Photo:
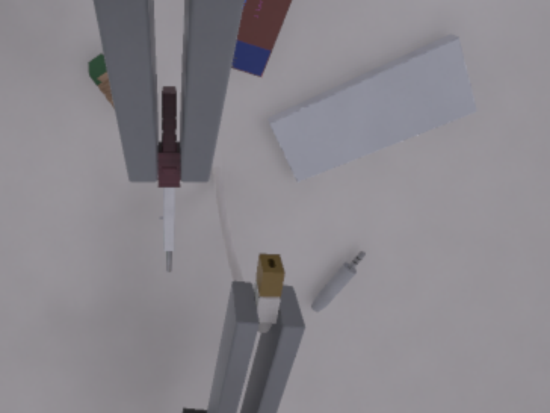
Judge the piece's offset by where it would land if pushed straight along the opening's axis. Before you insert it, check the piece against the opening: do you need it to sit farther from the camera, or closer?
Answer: Farther
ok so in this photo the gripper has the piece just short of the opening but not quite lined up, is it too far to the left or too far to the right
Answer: too far to the left
